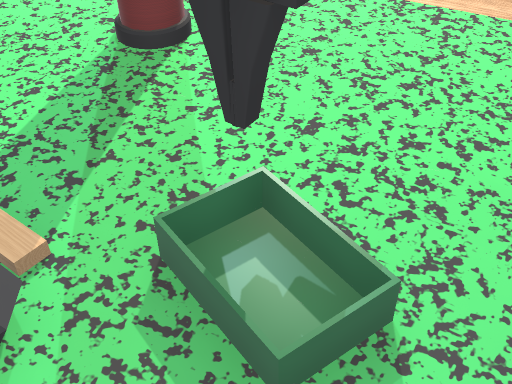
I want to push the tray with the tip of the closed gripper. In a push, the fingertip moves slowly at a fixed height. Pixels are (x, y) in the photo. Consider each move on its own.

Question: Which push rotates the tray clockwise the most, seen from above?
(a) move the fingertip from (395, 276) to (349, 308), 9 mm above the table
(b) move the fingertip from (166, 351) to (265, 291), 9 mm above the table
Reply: (a)

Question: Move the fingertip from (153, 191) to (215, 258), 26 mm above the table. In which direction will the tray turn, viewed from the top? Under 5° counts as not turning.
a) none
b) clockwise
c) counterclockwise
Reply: c
